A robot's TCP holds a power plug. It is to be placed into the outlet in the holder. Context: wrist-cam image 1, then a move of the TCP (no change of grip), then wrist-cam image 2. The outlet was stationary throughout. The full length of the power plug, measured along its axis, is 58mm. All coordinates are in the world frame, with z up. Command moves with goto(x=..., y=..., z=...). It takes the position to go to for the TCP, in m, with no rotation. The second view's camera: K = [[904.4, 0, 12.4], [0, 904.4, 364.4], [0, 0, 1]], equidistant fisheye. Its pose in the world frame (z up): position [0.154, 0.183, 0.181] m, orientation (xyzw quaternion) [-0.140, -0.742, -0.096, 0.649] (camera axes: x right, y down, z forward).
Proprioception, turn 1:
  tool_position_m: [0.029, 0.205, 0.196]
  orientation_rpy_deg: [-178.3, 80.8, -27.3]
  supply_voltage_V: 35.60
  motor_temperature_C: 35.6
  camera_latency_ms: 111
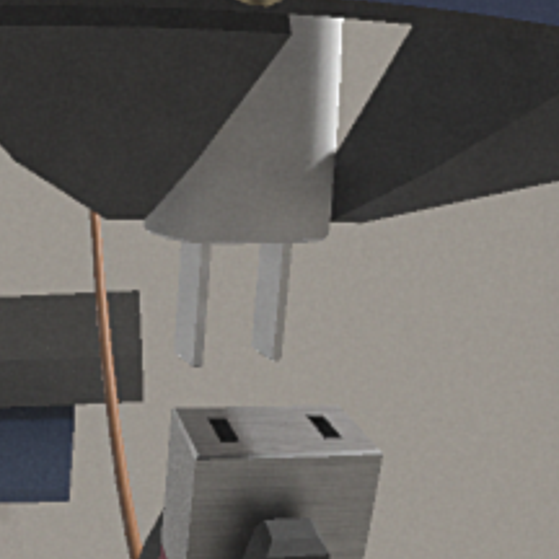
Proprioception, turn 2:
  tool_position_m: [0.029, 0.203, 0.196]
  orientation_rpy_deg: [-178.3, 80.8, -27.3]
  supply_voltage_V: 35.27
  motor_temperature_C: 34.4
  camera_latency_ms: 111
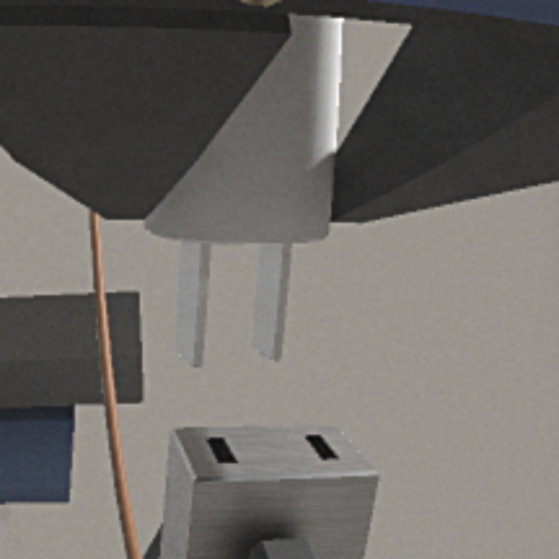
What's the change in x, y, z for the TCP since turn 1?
[0.000, -0.002, 0.000]
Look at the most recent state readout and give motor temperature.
34.4 C
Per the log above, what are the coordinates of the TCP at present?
[0.029, 0.203, 0.196]
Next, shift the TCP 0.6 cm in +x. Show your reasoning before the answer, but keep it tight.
Now at [0.029, 0.203, 0.196]
Move by [0.006, 0.000, 0.000]
x: 0.029 + 0.006 = 0.035
y: 0.203 + 0.000 = 0.203
z: 0.196 + 0.000 = 0.196
Answer: goto(x=0.035, y=0.203, z=0.196)
